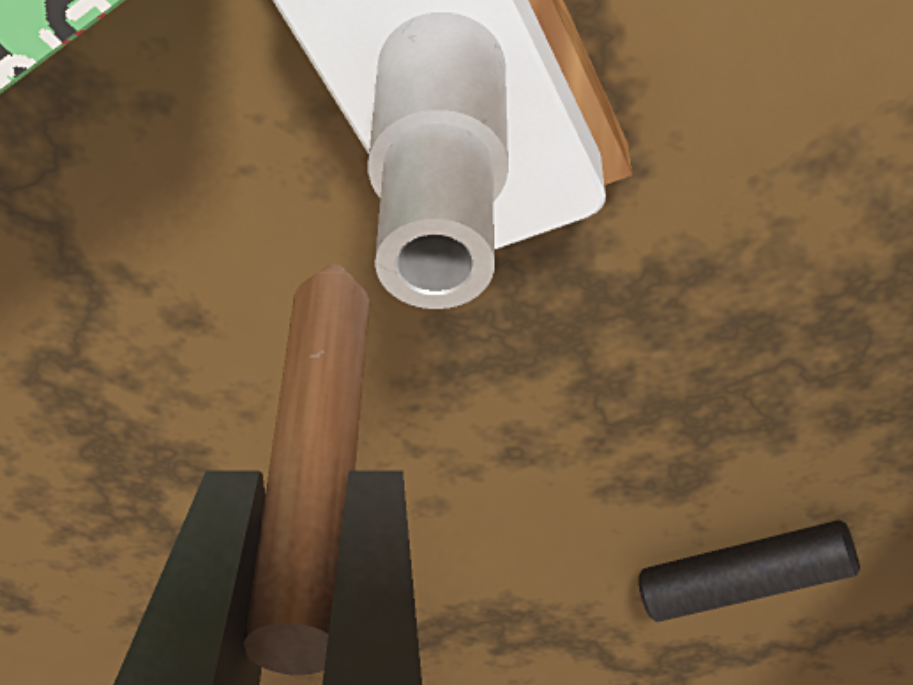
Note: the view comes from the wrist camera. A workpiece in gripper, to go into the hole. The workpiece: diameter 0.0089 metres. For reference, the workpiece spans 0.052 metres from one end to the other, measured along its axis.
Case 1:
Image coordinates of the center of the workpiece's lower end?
[335, 272]
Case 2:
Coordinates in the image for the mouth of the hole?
[434, 265]
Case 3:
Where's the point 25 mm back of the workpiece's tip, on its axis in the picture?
[317, 429]
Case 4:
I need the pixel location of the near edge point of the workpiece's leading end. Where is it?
[335, 264]
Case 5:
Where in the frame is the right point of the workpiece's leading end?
[345, 273]
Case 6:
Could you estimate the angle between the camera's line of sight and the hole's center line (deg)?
41
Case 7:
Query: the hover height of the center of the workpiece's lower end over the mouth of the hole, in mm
3.5
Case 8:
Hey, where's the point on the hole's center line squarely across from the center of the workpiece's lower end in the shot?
[434, 284]
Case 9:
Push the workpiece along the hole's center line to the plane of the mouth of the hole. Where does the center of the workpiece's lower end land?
[337, 253]
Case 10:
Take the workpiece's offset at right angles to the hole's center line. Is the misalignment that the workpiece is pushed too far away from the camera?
No
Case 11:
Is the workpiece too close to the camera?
Yes.
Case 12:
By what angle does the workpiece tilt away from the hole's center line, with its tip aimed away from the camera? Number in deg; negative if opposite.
0
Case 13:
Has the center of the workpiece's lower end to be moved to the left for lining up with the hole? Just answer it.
No
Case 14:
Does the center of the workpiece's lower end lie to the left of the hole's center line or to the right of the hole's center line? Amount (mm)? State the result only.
11.9 mm left
